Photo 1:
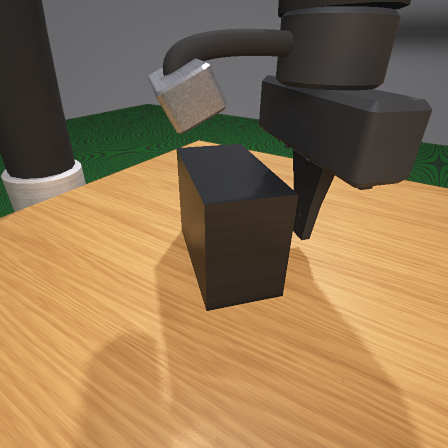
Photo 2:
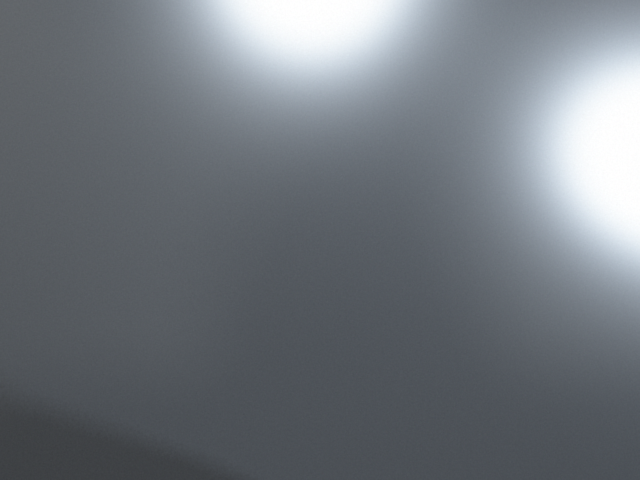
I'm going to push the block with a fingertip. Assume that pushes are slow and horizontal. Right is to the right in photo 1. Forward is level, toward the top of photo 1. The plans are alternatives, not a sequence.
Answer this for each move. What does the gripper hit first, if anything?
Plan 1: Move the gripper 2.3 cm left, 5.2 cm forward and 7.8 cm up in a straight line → Nothing
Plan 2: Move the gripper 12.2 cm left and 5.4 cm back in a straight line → The block
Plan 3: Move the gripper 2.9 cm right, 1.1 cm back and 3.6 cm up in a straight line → Nothing
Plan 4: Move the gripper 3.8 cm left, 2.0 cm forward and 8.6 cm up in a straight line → Nothing
